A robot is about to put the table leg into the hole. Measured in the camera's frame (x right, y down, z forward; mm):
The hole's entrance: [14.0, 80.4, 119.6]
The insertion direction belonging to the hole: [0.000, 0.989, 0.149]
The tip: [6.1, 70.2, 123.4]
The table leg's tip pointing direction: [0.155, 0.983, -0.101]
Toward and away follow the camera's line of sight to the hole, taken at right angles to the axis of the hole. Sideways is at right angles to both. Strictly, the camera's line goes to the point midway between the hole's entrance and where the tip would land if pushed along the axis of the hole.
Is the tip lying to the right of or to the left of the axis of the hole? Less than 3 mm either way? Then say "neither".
left
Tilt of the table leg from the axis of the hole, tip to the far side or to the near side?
near side
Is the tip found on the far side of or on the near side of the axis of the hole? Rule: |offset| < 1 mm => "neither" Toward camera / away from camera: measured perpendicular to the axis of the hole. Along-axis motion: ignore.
far side
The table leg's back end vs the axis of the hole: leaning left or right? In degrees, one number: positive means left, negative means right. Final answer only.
+10
